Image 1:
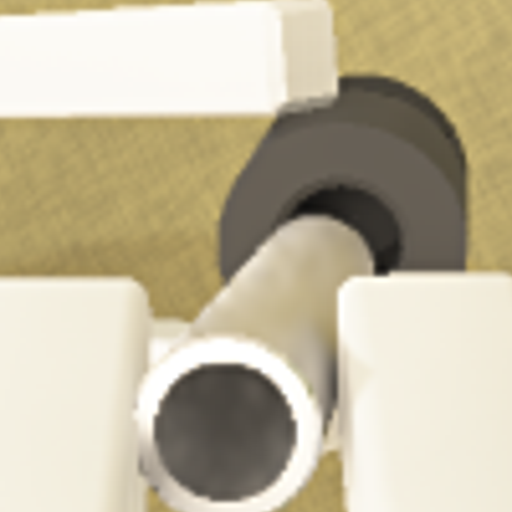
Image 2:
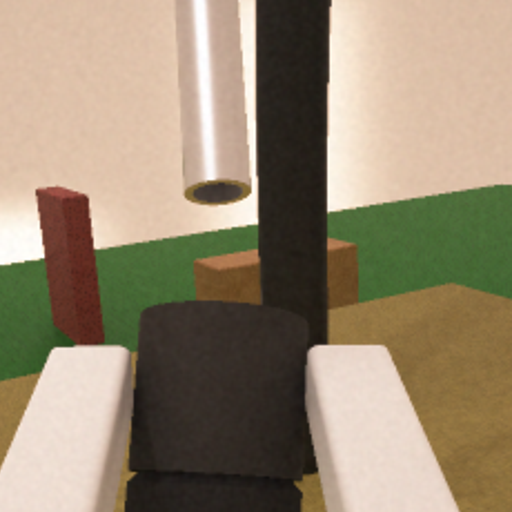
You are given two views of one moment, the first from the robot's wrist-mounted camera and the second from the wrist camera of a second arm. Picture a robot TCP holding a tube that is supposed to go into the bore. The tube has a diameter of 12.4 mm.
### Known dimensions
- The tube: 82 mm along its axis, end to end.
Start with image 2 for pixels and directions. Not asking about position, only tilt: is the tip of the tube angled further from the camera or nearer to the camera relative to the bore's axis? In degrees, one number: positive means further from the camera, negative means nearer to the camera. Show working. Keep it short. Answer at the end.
Tip at [217, 192]
30 mm back along its center line: [209, 45]
If it were straight, that would be at [227, 44]
The difference has a component of 1.6 px further from the camera
At about 2.82 px/mm, that's 1.6 / 2.82 = 0.6 mm
Its tail end leans asin(0.6 / 30) = 1° that way, so its tip points nearer to the camera
Answer: -1
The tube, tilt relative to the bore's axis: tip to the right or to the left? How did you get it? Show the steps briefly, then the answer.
Tip at [217, 192]
30 mm back along its center line: [209, 45]
If it were straight, that would be at [227, 44]
The difference has a component of 17.9 px to the left
At about 5.24 px/mm, that's 17.9 / 5.24 = 3.4 mm
Its tail end leans asin(3.4 / 30) = 7° that way, so its tip points to the right
Answer: Right
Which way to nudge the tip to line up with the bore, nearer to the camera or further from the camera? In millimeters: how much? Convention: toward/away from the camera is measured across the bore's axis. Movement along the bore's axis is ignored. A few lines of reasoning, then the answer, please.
Image 2: tip at [217, 192], bore at [223, 321]
Image 1: tip at [316, 275], bore at [341, 247]
Let g be the gap along the axis, d the offset away from image 2's camera, and s the offset to the right in image 2
s ≈ -2.5 mm
In image 2 it looks 23.3 mm out along the axis: 0.98 g - 0.21 d = 23.3
In image 1 it looks -1.7 mm across the axis (right is positive): 0.93 d + 0.37 s = -1.7
Solving: g = 23.6 mm, d = -0.8 mm
Answer: Further, 0.8 mm
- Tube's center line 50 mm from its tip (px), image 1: [271, 350]
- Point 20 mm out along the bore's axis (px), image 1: [329, 288]
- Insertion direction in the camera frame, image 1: [0.12, -0.21, 0.97]
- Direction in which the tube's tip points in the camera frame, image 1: [0.11, -0.10, 0.99]
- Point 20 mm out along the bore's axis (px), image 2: [230, 214]
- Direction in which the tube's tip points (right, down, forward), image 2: [0.05, 0.97, -0.23]
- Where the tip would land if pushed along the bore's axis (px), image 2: [210, 319]
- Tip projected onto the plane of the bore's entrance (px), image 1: [331, 228]
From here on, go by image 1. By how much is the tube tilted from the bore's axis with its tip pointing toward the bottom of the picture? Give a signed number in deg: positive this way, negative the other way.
7
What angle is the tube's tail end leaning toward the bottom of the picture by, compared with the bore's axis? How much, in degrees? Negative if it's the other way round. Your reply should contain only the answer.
-7
